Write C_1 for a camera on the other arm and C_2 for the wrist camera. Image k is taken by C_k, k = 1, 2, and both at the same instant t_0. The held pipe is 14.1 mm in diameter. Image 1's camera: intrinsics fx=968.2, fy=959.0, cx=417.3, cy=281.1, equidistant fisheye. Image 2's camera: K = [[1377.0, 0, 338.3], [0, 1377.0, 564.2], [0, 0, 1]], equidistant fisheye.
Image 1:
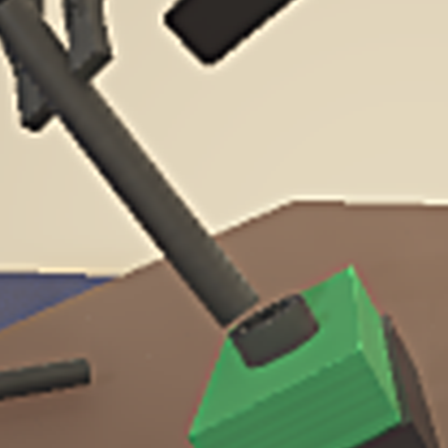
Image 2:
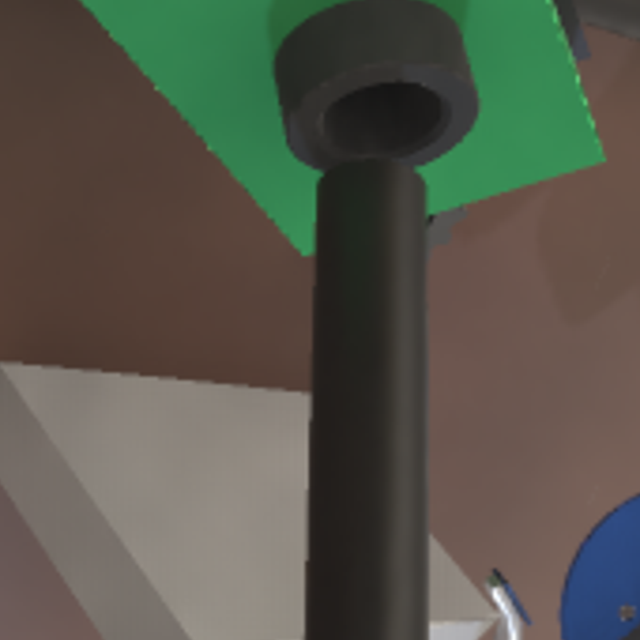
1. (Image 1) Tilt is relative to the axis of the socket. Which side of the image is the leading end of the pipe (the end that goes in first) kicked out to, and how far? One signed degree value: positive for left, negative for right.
-9°
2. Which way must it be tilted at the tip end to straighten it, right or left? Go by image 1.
left
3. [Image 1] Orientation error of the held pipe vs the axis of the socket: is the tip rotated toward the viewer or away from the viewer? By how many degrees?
Toward, 5 degrees
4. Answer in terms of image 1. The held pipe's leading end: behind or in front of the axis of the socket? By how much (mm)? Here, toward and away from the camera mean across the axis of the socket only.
In front, 5.3 mm
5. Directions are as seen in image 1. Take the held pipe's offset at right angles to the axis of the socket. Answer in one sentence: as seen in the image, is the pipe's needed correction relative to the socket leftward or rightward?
Its needed correction is rightward.
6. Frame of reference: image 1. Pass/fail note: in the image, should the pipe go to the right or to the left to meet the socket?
To the right
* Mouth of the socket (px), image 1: (265, 314)
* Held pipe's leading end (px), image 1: (241, 313)
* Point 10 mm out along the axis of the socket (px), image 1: (248, 285)
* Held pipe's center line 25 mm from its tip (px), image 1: (186, 244)
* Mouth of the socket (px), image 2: (383, 124)
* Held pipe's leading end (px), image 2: (371, 189)
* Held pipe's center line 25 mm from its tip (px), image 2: (370, 365)
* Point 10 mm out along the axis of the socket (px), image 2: (398, 189)
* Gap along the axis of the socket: 4.7 mm
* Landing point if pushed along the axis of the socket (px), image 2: (365, 159)
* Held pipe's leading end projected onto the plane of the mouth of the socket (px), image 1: (249, 327)
